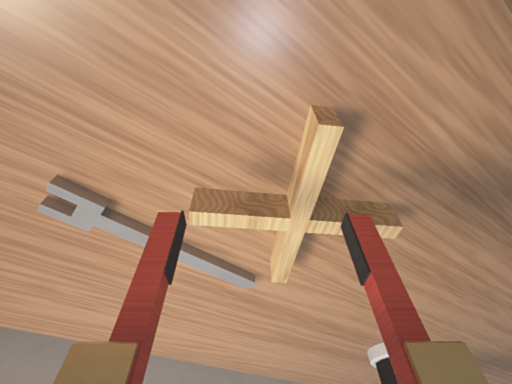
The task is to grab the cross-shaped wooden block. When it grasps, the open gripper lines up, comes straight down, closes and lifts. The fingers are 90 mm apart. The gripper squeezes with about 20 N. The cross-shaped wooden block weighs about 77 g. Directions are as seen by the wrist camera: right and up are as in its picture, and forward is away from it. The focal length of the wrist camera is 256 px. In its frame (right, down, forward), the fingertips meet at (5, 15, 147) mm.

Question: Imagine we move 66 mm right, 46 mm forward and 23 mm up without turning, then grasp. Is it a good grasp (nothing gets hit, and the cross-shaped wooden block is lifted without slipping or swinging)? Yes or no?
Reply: Yes

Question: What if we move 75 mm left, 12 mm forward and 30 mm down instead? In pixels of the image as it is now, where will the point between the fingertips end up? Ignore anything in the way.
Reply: (143, 265)

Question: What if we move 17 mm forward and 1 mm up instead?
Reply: (263, 214)

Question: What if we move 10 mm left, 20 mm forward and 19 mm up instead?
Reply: (247, 186)

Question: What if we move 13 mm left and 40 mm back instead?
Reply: (238, 228)

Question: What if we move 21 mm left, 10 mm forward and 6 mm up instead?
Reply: (229, 206)

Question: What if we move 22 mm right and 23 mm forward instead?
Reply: (296, 214)

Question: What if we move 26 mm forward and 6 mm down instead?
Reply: (263, 223)
